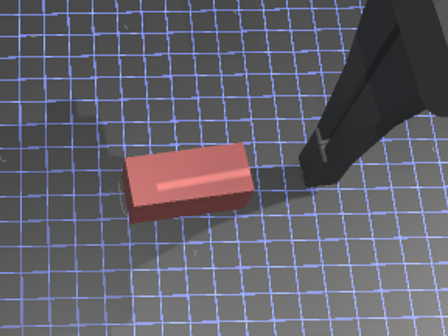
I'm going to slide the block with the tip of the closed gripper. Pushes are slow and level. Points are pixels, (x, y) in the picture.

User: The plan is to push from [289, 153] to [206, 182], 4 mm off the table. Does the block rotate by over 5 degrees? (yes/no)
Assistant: no
